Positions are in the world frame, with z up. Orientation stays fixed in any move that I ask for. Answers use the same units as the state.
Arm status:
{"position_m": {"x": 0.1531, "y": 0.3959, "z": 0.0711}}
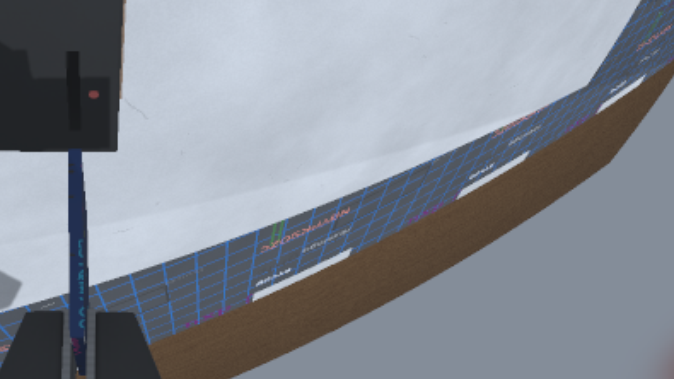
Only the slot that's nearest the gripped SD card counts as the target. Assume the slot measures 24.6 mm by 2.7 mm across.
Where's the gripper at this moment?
{"x": 0.1531, "y": 0.3959, "z": 0.0711}
